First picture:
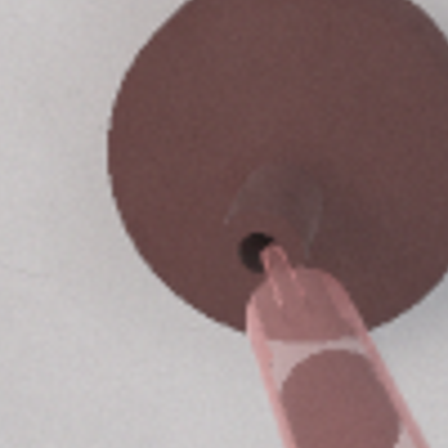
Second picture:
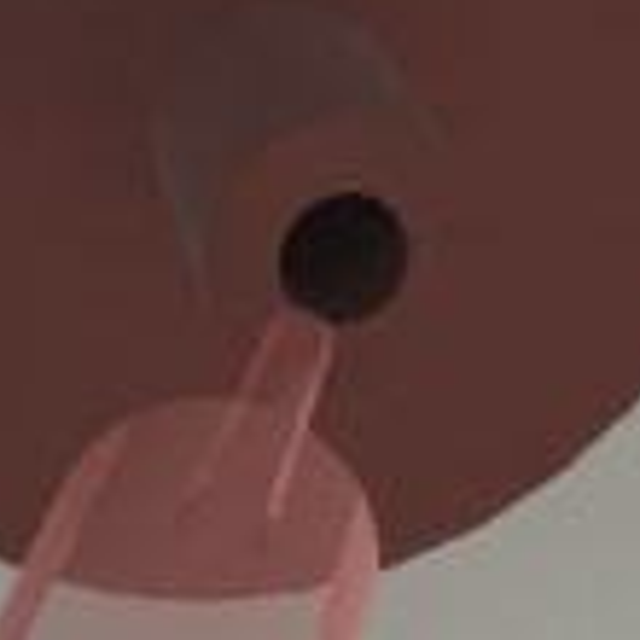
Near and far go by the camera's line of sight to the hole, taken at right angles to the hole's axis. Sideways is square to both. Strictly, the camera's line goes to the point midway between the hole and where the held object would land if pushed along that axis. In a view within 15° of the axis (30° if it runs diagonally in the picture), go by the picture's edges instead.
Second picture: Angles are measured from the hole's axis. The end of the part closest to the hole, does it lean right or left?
It leans right.

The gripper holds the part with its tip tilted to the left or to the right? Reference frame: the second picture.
The tip is tilted to the right.

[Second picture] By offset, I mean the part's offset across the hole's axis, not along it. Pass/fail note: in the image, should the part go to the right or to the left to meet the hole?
To the right
